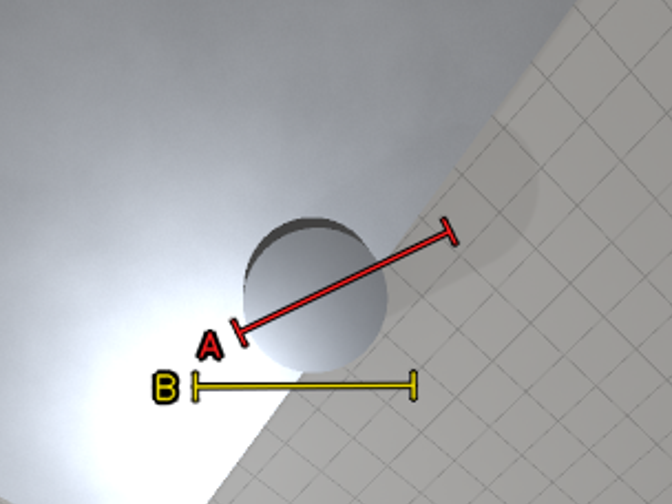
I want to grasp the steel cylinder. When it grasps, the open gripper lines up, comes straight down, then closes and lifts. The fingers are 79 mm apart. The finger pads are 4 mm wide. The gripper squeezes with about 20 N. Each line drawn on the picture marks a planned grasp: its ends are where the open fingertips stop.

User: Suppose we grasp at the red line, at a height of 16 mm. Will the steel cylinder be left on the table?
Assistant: No.
